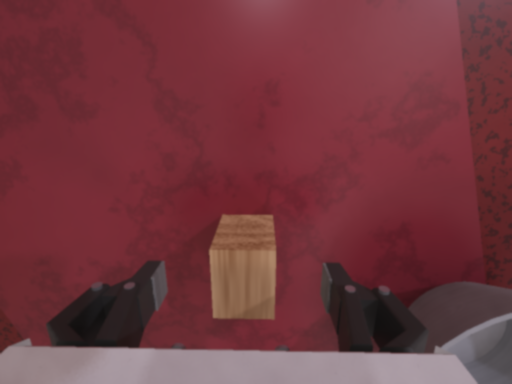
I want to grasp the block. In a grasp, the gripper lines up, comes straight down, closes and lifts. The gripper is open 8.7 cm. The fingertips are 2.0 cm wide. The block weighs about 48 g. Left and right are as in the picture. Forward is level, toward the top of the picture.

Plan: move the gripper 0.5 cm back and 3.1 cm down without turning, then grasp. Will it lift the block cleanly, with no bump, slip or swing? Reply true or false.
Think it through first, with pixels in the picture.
Open fingertips: [182, 255] and [311, 257]
Their height above the table: 1.8 cm
Way in: clear.
The fingers overlap it by 3.2 cm from their tips.
Width at the pads: 3.5 cm
Once gripped, the pads press on it head-on.
Weight: about 48 g
Center of mass: [245, 261], 0.1 cm horizontally from the middle of where it's gripped
The pads can hold that.
Answer: true

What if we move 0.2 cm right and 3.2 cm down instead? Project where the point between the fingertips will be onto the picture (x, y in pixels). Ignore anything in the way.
[249, 249]

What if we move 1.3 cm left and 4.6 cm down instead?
[229, 239]

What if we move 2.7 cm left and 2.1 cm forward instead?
[192, 243]

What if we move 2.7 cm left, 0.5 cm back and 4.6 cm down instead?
[211, 244]

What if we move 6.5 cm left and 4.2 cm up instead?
[80, 336]

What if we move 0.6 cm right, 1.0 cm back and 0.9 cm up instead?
[254, 303]
